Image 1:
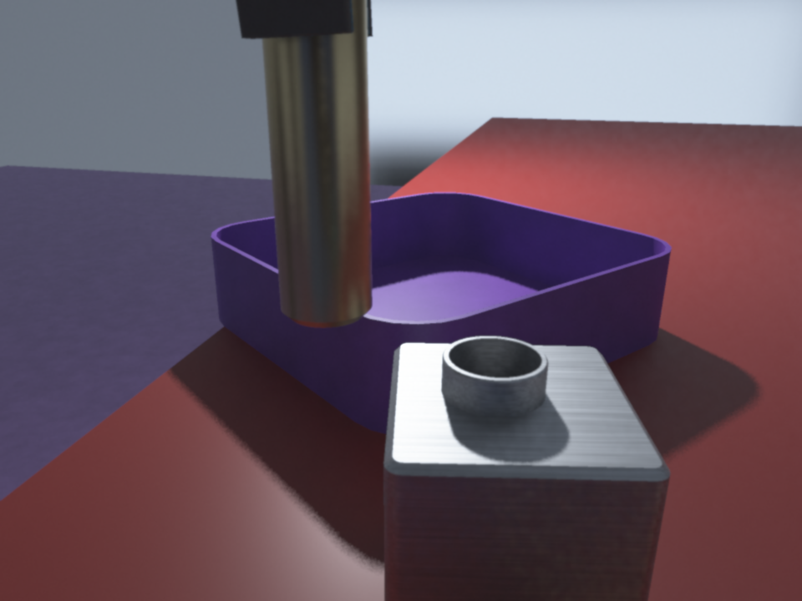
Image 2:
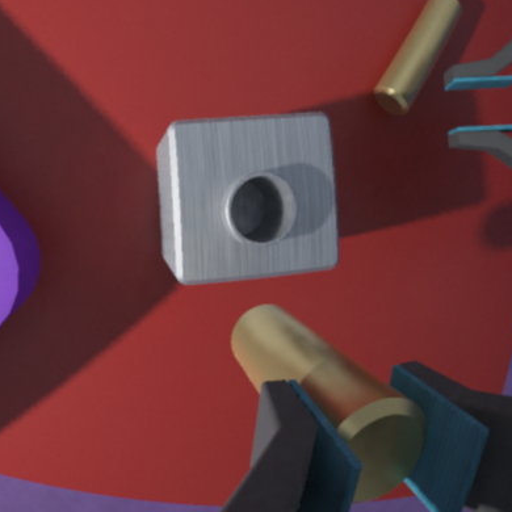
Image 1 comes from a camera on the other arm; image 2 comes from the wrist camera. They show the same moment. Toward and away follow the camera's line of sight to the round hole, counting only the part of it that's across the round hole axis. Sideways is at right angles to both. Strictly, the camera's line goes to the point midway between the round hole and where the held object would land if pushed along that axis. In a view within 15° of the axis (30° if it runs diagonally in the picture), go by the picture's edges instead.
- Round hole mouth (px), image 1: x=494, y=356
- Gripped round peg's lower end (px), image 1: x=327, y=314
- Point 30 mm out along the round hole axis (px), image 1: x=503, y=222
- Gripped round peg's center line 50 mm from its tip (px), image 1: x=316, y=73
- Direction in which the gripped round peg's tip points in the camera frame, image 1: [0.00, 0.94, 0.35]
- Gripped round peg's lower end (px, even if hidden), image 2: x=263, y=335
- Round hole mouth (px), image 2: x=262, y=209
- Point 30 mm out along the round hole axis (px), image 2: x=296, y=211
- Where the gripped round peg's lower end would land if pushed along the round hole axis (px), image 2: x=256, y=328
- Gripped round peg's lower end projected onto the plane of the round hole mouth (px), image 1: x=328, y=347

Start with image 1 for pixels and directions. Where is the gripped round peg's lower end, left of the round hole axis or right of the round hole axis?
Left

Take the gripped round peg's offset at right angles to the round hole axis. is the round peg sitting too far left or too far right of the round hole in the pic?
too far left

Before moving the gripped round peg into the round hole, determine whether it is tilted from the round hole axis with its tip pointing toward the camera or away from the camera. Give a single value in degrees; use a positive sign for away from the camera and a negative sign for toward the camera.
-1

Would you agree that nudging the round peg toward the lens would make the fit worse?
No

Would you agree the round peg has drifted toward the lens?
No

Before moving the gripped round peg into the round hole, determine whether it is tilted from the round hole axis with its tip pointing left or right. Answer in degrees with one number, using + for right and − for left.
0
